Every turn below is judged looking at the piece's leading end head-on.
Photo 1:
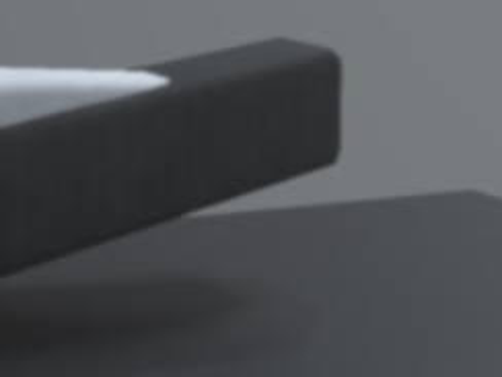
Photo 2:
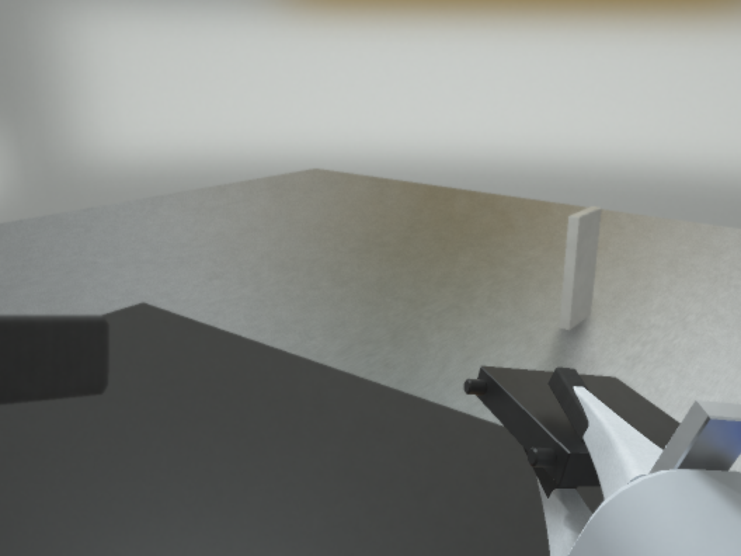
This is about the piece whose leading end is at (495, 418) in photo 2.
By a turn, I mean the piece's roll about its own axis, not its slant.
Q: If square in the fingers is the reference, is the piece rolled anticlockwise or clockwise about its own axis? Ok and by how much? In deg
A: Anticlockwise, 15.2°

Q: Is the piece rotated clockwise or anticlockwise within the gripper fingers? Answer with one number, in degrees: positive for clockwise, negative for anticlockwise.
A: -15.2
